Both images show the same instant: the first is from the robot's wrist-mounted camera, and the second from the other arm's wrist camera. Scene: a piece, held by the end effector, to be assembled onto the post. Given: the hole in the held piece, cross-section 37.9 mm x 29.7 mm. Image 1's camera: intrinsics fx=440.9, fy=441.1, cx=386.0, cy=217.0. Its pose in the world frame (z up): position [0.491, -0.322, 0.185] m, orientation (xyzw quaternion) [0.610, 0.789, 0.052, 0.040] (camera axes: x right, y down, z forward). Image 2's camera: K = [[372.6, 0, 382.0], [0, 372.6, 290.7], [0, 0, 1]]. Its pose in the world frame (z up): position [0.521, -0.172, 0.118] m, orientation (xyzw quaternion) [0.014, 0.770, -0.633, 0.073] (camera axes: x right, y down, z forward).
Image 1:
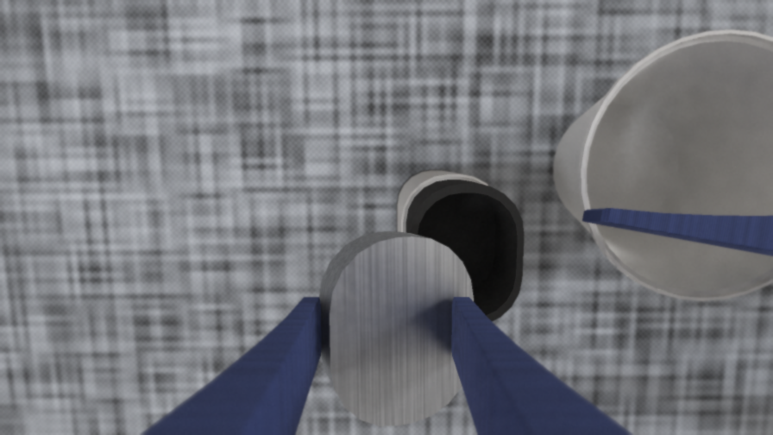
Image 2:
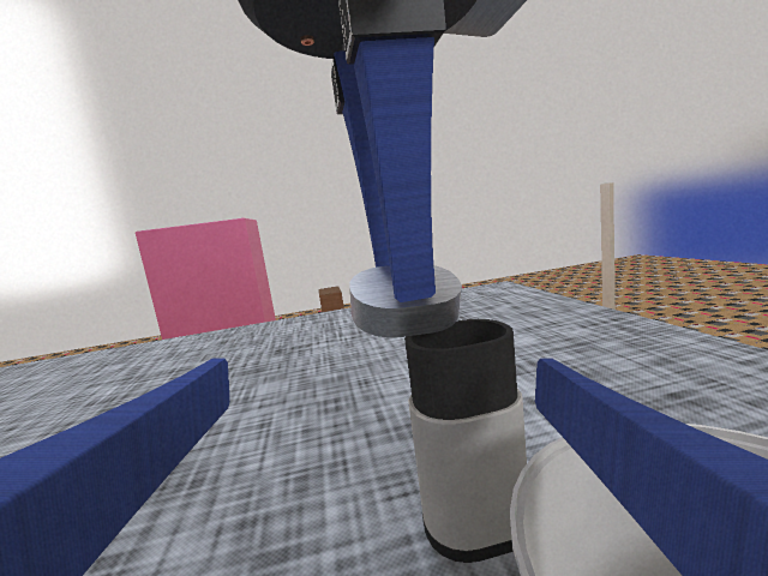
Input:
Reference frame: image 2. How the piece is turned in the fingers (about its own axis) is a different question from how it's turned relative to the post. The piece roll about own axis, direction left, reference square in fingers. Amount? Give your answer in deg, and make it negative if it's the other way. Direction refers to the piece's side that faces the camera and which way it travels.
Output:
-1
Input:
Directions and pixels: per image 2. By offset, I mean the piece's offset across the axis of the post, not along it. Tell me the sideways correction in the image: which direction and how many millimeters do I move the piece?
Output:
Right, 18.2 mm
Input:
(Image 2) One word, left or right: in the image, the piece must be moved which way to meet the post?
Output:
right
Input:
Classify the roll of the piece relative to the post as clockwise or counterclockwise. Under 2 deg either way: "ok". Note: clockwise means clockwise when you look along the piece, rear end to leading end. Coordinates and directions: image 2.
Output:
ok
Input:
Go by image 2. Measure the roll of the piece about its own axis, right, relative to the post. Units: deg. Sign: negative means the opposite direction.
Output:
0
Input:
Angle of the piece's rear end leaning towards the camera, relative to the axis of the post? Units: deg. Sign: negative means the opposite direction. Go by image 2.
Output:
+18
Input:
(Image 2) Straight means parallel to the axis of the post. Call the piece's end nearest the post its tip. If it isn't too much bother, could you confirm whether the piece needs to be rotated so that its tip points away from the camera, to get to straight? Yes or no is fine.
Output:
No
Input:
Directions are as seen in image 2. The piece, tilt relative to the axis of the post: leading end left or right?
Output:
Left
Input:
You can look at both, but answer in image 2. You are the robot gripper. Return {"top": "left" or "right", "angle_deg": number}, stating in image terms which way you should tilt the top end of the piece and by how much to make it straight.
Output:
{"top": "left", "angle_deg": 8}
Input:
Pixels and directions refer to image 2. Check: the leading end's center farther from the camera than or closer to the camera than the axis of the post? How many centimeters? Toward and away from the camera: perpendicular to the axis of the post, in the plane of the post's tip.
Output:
1.56 cm farther
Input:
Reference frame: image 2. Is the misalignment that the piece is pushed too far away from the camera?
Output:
Yes
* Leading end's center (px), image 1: x=387, y=316
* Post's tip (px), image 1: x=466, y=256
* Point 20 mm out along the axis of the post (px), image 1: x=484, y=278
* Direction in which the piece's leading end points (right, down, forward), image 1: [-0.33, -0.07, 0.94]
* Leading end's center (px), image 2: x=404, y=311
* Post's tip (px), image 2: x=457, y=333
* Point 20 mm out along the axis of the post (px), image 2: x=452, y=276
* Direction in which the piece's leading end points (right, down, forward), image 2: [0.01, 0.87, 0.49]
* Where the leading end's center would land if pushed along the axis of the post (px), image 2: x=406, y=325
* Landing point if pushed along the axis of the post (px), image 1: x=387, y=308
